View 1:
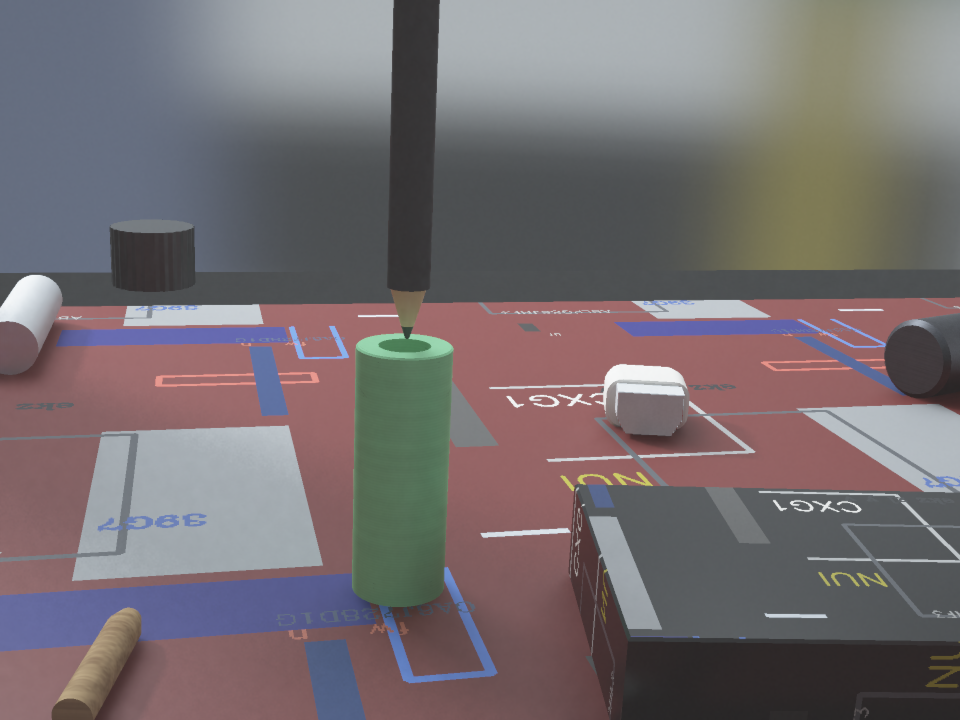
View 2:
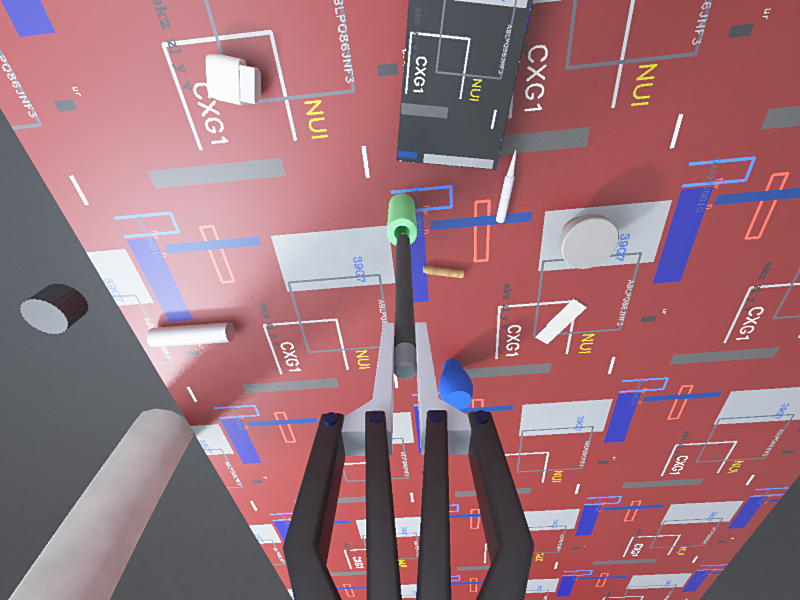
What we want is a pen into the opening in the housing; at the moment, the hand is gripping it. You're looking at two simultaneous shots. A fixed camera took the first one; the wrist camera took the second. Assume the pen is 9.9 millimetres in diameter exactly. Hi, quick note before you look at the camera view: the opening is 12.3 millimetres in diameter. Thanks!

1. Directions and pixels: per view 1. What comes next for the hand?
It's lined up and straight, so push it straight in.
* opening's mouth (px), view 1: (404, 345)
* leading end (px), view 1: (407, 338)
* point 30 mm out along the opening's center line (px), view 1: (408, 216)
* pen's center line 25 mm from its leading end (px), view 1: (410, 230)
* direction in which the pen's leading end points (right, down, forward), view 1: [-0.04, 0.96, 0.27]
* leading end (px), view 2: (403, 233)
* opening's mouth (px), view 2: (402, 233)
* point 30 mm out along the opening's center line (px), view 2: (402, 250)
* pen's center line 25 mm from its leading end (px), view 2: (403, 247)
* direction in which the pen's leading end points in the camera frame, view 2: [0.00, -0.54, 0.84]
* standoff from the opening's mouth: 1.9 mm
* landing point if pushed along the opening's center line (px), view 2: (403, 232)
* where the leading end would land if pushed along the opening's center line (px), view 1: (406, 346)
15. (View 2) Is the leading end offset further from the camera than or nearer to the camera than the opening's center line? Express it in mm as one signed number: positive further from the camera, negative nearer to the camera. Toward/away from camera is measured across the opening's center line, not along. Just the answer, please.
-0.4
